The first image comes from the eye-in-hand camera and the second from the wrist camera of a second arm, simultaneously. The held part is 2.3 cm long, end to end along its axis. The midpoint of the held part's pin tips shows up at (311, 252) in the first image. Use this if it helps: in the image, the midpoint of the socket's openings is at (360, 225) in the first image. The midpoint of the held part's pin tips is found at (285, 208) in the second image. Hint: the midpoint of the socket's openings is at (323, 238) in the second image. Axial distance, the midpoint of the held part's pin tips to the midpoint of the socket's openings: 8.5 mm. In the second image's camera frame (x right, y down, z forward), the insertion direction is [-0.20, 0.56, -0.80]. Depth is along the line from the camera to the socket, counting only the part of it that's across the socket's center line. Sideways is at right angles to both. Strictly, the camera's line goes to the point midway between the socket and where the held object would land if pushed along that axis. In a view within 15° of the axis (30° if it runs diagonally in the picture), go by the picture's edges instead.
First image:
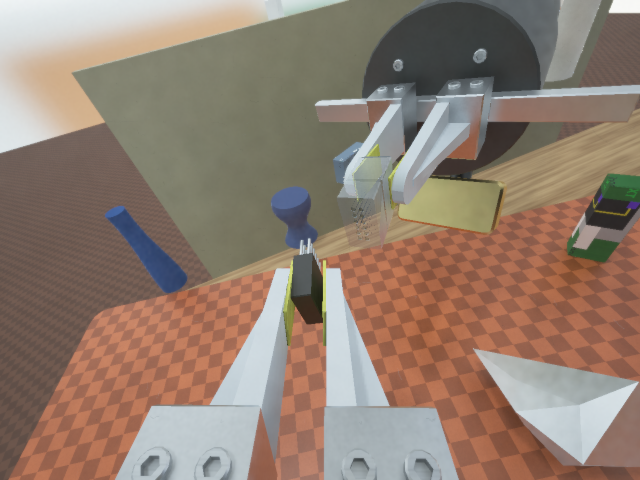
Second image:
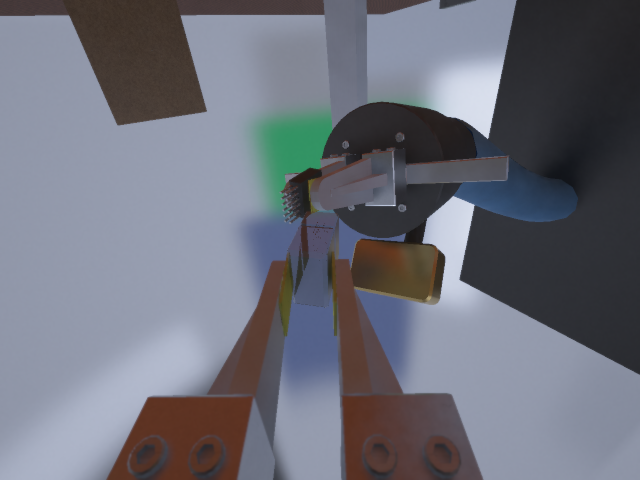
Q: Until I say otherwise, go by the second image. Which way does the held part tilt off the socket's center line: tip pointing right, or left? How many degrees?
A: left, 19°
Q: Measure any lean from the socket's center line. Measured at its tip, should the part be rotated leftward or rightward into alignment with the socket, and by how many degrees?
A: Rightward, 19°
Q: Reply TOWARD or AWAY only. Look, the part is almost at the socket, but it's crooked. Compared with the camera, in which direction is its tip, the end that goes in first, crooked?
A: AWAY
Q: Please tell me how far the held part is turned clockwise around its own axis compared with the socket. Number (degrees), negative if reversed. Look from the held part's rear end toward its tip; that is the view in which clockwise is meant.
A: +1
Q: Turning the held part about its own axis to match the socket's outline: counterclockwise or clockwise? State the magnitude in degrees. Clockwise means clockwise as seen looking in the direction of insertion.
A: counterclockwise, 1°
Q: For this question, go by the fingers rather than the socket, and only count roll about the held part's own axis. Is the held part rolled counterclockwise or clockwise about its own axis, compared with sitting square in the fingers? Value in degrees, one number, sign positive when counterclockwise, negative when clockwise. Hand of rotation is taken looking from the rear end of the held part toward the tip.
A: +14
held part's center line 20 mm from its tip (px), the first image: (308, 303)
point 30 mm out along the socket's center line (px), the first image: (326, 304)
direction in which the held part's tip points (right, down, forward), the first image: [0.01, -0.72, 0.69]
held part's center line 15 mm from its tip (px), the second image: (307, 192)
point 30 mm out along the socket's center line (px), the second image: (335, 201)
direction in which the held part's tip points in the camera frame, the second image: [-0.54, 0.52, -0.66]
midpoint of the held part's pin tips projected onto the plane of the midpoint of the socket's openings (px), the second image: (278, 219)
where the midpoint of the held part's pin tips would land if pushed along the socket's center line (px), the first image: (320, 235)
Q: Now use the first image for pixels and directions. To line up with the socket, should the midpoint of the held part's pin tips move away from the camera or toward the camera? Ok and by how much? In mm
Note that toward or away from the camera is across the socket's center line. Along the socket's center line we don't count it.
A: toward, 14 mm
